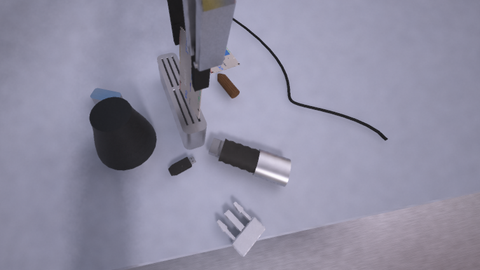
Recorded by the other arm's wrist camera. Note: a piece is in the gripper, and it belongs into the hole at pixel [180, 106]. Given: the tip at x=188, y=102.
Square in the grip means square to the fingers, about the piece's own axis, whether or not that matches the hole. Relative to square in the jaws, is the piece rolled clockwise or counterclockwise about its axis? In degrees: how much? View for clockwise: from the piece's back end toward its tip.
5 deg counterclockwise
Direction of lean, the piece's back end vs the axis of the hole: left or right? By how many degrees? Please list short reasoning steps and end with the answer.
Tip at x=188, y=102
50 mm back along its center line: x=190, y=70
If it were straight, that would be at x=188, y=74
The difference has a component of 2.1 px right
At about 0.97 px/mm, that's 2.1 / 0.97 = 2.2 mm
Its back end leans asin(2.2 / 50) = 3° that way, so its tip points left
=> 3 deg right
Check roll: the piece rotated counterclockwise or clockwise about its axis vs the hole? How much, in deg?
6 deg counterclockwise
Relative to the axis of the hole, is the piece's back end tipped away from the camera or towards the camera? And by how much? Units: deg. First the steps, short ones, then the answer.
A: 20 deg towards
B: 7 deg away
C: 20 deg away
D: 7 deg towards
Tip at x=188, y=102
50 mm back along its center line: x=190, y=70
If it were straight, that would be at x=188, y=74
The difference has a component of 4.2 px away from the camera
At about 0.71 px/mm, that's 4.2 / 0.71 = 5.9 mm
Its back end leans asin(5.9 / 50) = 7° that way, so its tip points towards the camera
=> B
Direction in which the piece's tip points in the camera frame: [-0.04, 0.64, 0.76]
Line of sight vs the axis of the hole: 35 deg
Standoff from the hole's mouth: 3.8 mm
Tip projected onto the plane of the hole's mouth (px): x=188, y=104
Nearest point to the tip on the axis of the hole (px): x=180, y=104
